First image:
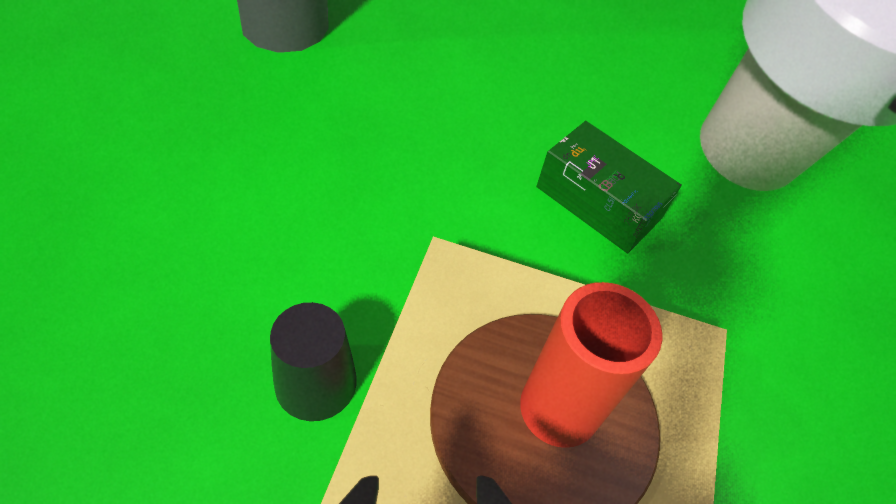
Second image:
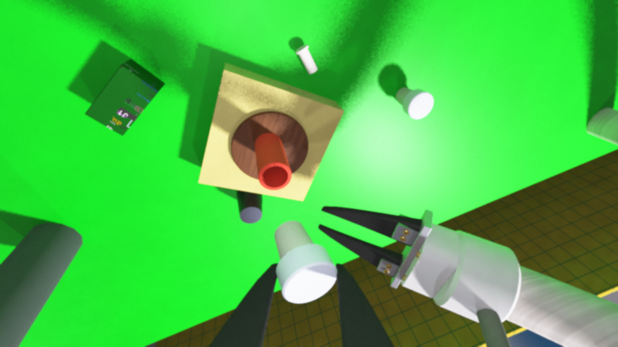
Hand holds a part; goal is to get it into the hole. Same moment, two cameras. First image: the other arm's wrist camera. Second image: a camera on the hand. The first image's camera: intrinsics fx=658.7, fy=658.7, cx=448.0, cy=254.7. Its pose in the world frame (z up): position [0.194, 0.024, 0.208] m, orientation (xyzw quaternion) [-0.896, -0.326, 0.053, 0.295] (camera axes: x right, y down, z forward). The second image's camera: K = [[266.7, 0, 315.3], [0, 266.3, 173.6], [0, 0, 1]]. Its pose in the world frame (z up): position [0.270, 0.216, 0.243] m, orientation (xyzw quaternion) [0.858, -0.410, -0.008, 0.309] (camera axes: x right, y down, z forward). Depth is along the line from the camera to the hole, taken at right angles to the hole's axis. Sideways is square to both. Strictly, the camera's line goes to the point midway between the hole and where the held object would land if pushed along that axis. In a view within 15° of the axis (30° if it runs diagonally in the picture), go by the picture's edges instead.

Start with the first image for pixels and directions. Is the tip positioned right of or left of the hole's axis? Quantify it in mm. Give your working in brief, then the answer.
Tip at (749, 147), hole at (612, 325)
Gap along the axis ≈ 67.3 mm
Pushed straight in, it lands at (628, 327)
Its miss has a component of 14.6 px right
Scale that way ≈ 3.98 px/mm
Offset = 14.6 / 3.98 = 3.7 mm
So: 3.7 mm right
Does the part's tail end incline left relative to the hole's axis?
No
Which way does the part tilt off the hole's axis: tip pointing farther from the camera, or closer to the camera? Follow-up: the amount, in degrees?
6° farther
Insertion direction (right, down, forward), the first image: [-0.10, 0.56, 0.82]
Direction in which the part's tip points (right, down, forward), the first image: [-0.12, 0.45, 0.89]
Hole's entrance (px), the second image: (275, 177)
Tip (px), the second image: (289, 232)
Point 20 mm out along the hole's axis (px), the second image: (278, 191)
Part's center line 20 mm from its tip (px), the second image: (299, 257)
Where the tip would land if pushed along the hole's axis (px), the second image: (275, 172)
